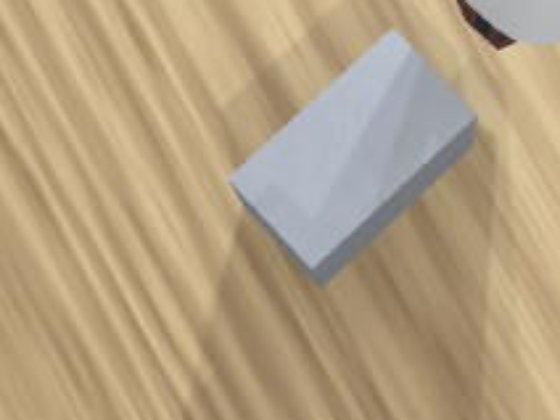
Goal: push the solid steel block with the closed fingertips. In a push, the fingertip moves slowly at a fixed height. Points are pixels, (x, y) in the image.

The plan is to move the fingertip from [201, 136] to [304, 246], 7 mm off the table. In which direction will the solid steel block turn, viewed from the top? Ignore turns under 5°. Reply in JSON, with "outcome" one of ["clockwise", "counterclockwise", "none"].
{"outcome": "counterclockwise"}
